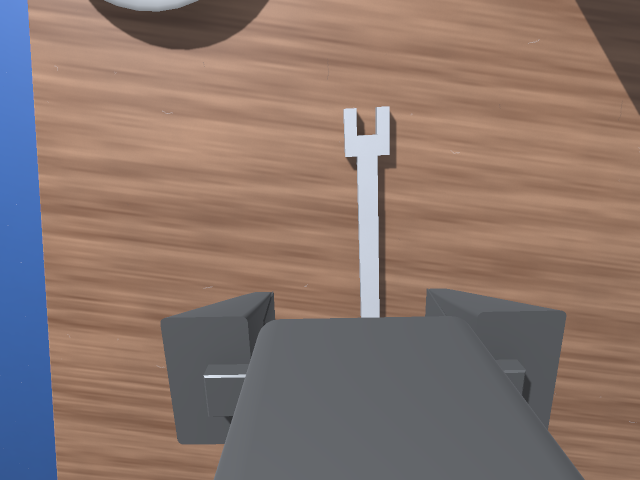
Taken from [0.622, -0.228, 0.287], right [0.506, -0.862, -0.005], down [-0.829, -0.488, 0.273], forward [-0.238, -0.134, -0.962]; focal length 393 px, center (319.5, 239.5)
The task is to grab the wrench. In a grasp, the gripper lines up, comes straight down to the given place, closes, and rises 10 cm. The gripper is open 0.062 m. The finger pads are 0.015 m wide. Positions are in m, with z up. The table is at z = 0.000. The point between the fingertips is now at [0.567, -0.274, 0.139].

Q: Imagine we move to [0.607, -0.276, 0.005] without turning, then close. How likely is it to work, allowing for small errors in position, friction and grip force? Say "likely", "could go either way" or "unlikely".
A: likely

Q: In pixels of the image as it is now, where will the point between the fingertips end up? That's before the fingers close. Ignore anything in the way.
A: [368, 182]

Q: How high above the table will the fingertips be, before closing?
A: 0.005 m

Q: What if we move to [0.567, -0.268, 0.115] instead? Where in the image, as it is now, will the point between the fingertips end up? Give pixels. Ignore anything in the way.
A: [335, 278]

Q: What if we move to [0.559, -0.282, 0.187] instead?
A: [370, 408]
